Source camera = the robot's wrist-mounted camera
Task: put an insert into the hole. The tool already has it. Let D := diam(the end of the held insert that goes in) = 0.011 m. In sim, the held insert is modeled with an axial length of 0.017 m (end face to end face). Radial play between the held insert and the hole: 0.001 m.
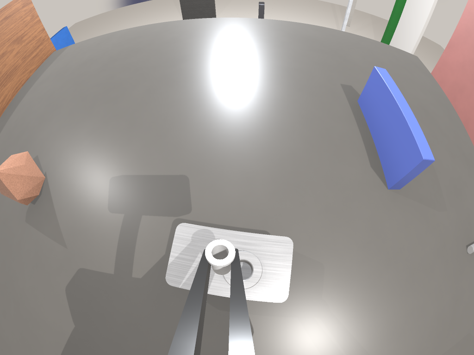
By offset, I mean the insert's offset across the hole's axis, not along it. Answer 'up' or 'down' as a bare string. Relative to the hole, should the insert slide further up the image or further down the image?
down

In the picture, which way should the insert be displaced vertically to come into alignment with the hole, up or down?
Down

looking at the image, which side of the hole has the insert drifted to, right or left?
left

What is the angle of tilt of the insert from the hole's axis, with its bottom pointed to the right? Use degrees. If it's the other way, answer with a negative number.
-1

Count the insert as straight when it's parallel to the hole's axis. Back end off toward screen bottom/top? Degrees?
Toward screen top, 20°

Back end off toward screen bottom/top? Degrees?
Toward screen top, 20°
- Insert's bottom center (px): x=221, y=266
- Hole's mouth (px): x=242, y=270
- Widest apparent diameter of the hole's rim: 21 px
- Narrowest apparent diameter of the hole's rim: 20 px
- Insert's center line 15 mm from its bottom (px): x=220, y=254
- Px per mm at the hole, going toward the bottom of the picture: 1.5
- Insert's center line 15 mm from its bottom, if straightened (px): x=219, y=264
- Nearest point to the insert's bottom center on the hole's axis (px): x=243, y=268
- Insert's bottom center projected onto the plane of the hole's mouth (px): x=224, y=267
